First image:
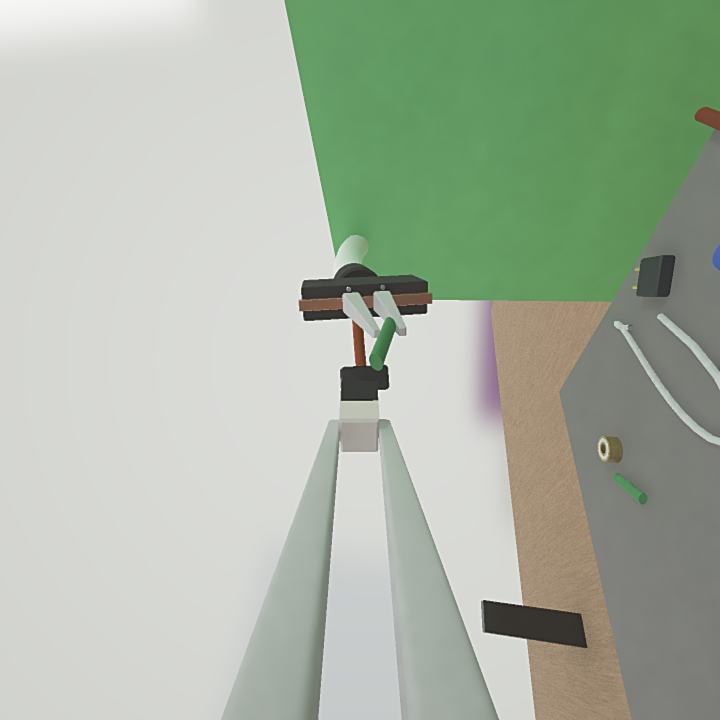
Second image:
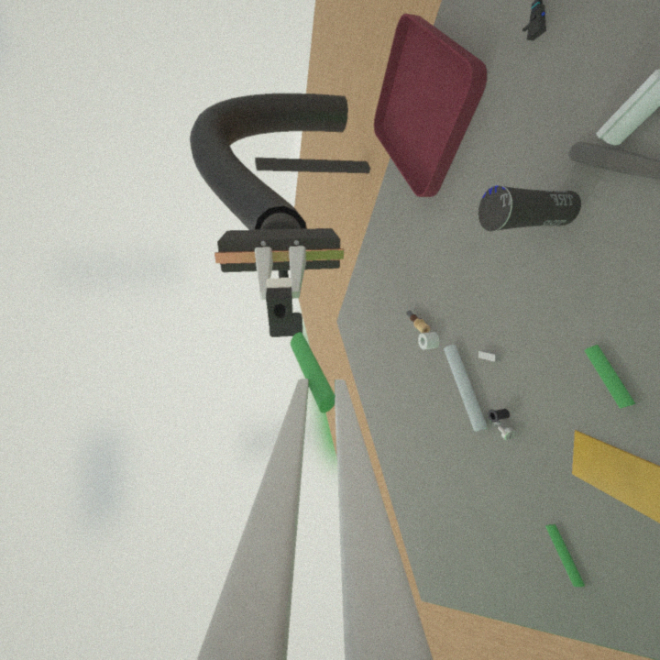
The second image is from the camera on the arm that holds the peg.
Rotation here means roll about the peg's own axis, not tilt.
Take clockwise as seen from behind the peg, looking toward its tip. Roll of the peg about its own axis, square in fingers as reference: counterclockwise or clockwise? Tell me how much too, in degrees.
clockwise, 21°
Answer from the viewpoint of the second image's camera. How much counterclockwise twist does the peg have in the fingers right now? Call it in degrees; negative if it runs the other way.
-21
